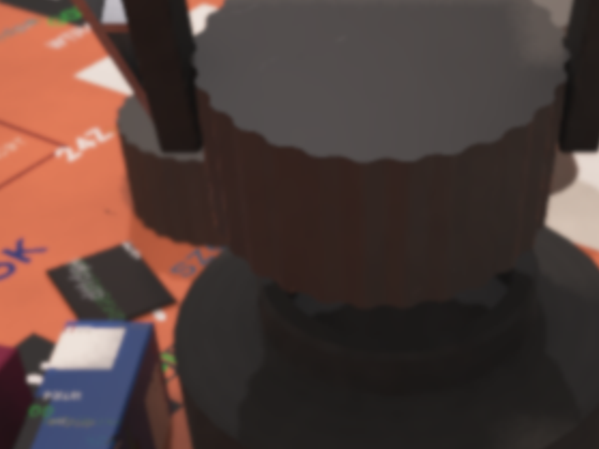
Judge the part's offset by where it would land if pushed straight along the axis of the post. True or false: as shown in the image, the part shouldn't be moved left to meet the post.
True
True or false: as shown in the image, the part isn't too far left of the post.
False
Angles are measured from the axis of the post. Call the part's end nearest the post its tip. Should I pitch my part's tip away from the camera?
No.
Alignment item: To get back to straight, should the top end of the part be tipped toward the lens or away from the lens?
The top end should be tipped 6° away from the lens.
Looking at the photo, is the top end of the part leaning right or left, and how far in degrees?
Right, 2°
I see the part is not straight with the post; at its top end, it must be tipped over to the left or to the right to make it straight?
It must be tipped to the left.
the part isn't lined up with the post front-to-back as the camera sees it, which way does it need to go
back, away from the camera
